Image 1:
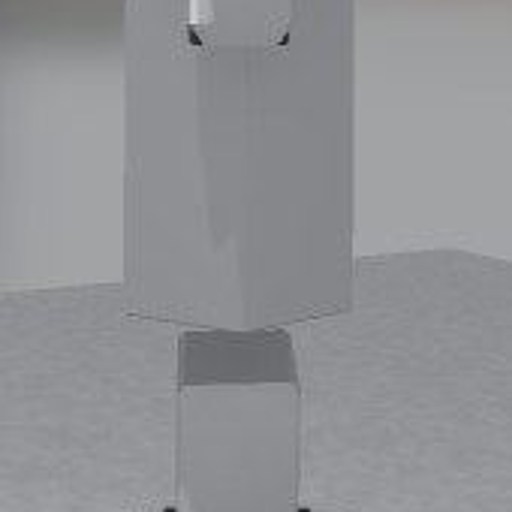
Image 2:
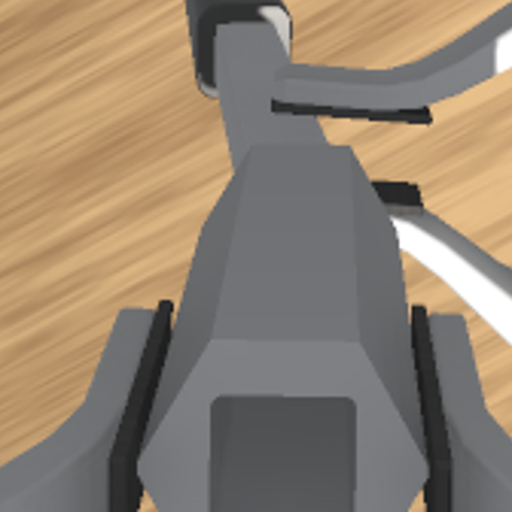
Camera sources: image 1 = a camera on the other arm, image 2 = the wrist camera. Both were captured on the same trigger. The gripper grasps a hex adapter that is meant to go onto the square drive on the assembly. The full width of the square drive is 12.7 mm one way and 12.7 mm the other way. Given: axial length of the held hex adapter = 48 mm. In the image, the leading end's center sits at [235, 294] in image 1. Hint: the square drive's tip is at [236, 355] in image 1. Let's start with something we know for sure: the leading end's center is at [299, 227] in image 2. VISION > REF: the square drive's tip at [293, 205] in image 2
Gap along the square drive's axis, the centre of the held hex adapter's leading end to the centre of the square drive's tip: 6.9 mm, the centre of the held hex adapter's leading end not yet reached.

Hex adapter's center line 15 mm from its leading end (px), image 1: [236, 153]
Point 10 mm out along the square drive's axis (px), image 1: [237, 267]
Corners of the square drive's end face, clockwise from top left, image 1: [184, 331], [283, 328], [293, 382], [184, 385]
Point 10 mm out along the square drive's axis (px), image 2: [303, 237]
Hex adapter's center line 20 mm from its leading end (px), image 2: [294, 305]
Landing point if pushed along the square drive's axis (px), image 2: [292, 206]
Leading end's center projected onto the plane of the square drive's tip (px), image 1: [235, 354]

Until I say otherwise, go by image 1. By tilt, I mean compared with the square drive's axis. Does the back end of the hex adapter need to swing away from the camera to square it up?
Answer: No

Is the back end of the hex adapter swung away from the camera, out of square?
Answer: Yes

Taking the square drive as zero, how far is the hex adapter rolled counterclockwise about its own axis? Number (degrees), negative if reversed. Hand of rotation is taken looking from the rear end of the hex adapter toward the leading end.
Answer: 0.0
